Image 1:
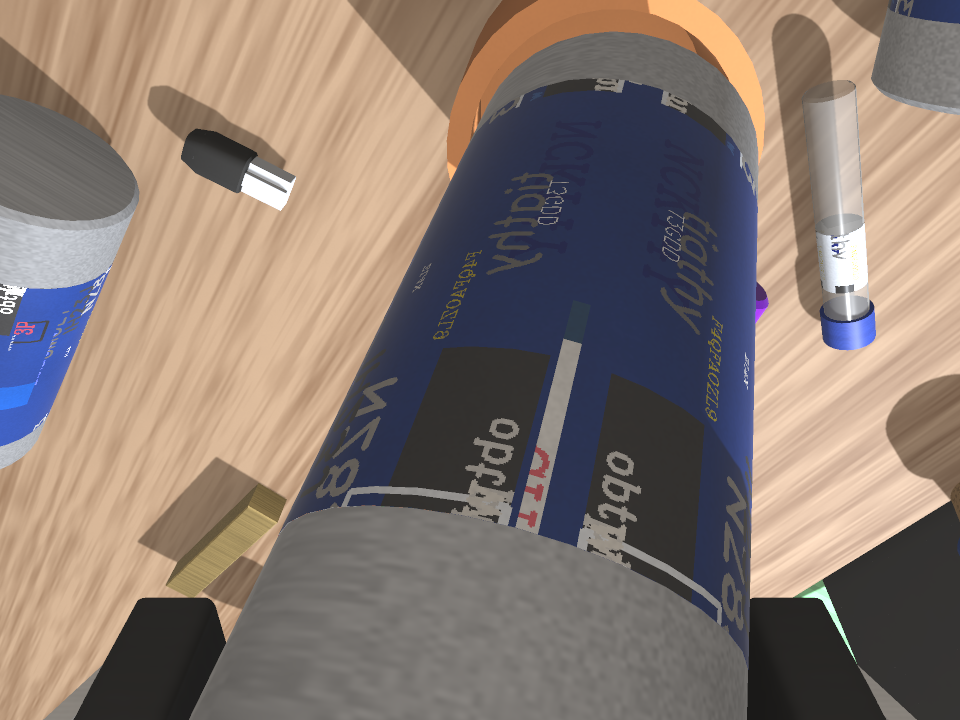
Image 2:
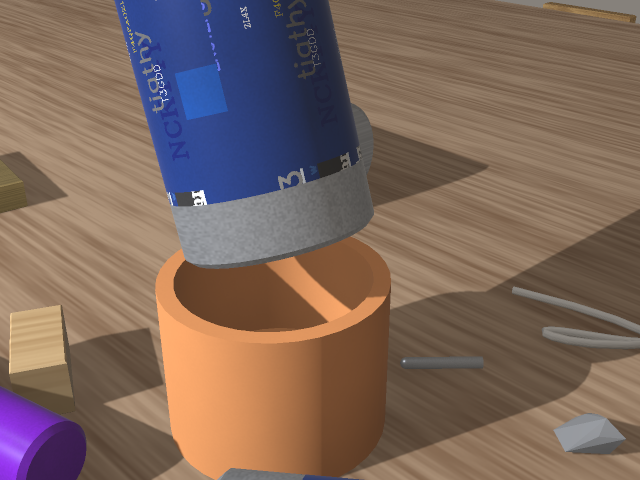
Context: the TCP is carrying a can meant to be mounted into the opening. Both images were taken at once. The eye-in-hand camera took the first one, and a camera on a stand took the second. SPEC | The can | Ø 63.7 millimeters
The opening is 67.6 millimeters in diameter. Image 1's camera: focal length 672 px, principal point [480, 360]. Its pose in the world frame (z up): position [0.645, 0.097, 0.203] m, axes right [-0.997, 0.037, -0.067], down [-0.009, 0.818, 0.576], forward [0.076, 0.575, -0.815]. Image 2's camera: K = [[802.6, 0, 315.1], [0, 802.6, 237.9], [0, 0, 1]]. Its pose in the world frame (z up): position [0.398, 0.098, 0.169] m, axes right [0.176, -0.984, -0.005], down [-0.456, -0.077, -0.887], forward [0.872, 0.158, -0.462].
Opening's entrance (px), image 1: [601, 157]
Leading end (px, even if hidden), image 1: [611, 165]
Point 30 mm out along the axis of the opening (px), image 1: [612, 202]
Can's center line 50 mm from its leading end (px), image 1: [573, 318]
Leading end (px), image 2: [280, 238]
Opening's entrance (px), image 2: [273, 275]
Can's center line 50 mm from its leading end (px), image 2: [244, 87]
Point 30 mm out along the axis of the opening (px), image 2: [271, 195]
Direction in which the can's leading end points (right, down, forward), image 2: [0.22, 0.95, 0.21]
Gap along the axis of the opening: 15.0 mm
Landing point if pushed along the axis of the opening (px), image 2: [281, 278]
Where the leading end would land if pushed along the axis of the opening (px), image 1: [606, 145]

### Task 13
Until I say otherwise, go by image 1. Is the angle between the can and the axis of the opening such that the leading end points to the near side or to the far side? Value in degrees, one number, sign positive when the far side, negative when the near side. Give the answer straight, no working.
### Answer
-11

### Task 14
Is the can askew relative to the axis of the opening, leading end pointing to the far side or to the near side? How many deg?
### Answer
Near side, 11°

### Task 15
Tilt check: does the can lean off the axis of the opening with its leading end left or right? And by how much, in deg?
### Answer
Right, 16°

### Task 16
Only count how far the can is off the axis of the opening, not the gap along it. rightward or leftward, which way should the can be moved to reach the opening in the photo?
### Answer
leftward

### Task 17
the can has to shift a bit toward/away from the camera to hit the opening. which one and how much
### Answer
away, 2.6 mm

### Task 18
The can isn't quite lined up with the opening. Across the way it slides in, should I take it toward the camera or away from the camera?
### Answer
away

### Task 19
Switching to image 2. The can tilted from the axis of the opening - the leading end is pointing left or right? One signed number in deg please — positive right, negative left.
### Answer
12

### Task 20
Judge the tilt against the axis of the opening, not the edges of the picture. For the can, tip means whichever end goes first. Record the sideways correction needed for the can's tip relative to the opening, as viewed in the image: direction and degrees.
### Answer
Left, 12°
